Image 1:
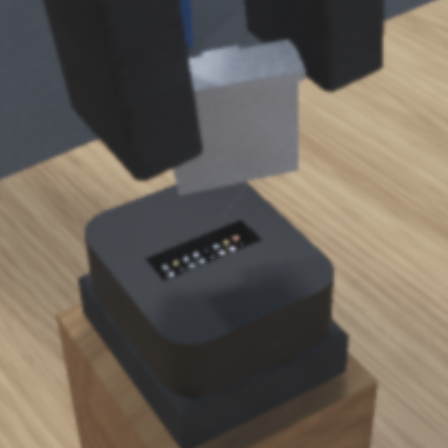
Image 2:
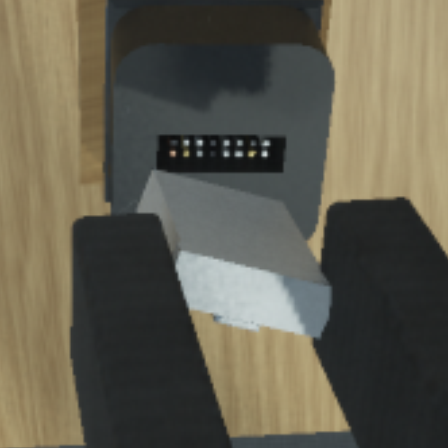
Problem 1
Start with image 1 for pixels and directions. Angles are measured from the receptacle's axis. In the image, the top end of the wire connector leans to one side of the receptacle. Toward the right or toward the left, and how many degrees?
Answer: Toward the left, 2°

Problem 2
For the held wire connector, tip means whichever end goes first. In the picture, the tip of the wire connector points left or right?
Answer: right

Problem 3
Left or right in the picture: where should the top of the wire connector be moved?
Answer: Right

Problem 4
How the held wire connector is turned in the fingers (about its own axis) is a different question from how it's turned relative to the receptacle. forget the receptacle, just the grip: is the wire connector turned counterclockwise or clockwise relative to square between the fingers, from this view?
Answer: clockwise

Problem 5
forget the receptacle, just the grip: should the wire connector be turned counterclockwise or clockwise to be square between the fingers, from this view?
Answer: counterclockwise

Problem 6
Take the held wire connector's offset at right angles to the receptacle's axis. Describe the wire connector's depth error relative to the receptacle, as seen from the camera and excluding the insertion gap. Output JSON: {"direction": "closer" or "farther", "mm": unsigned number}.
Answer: {"direction": "closer", "mm": 1.4}

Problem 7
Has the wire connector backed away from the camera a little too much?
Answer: No

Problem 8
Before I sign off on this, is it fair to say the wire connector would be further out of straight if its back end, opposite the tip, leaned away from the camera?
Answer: No

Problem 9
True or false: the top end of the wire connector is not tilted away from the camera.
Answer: True

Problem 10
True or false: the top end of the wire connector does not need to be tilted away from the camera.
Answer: False

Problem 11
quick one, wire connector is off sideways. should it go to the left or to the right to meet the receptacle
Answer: to the left

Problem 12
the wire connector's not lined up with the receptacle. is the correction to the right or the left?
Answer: to the left

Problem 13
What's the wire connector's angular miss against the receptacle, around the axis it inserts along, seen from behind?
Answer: 19 degrees clockwise

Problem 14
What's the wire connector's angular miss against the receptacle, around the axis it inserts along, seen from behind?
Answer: 19 degrees clockwise

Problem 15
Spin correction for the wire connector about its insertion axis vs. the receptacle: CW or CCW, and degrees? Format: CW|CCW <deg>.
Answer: CCW 19
